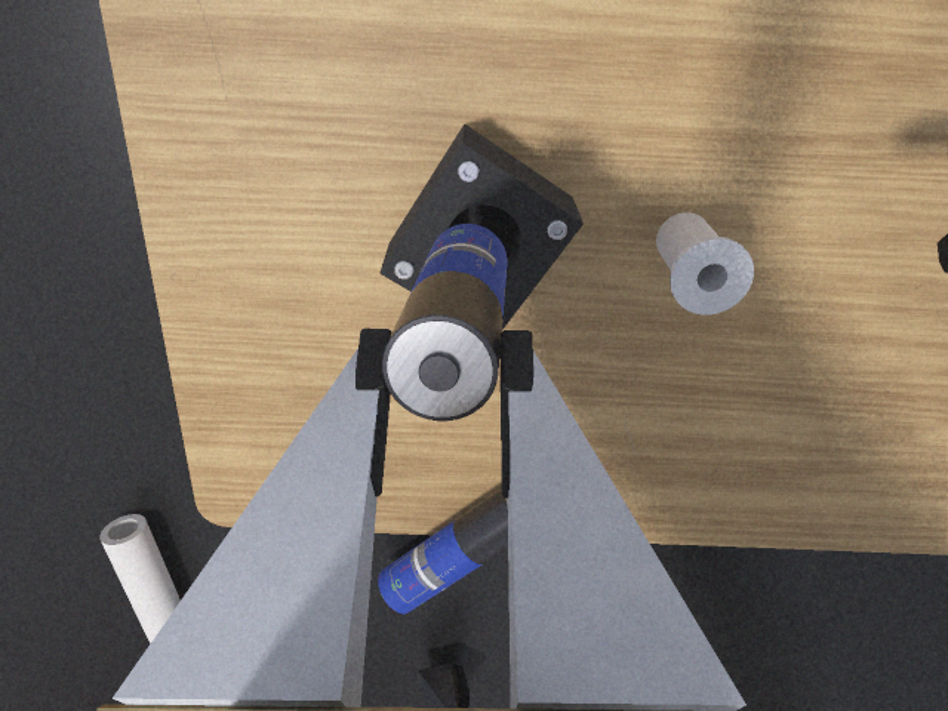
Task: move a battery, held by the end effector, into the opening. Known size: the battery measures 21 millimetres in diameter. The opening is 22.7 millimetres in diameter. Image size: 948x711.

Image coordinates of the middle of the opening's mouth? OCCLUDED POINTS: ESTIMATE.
(483, 242)
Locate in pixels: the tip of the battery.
(468, 261)
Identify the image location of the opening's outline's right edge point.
(522, 242)
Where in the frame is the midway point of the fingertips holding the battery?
(446, 340)
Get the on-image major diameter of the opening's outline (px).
77
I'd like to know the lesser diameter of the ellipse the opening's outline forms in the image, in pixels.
72
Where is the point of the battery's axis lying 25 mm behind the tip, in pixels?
(460, 291)
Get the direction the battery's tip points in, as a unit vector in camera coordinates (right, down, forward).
[0.07, -0.40, 0.91]
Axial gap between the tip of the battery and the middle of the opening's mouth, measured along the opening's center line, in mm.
19.4 mm
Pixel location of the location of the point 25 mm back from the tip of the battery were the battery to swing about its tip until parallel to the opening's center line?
(467, 300)
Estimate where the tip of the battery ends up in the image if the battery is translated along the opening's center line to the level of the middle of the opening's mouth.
(469, 237)
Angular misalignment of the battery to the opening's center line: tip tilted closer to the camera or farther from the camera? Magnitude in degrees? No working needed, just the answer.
6° farther
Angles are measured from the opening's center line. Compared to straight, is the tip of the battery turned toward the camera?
No
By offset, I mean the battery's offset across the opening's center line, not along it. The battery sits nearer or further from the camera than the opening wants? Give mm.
Nearer, 1.7 mm.
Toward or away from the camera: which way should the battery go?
Away from the camera
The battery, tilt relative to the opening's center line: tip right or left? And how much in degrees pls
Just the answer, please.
4° right
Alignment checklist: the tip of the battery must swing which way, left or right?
left
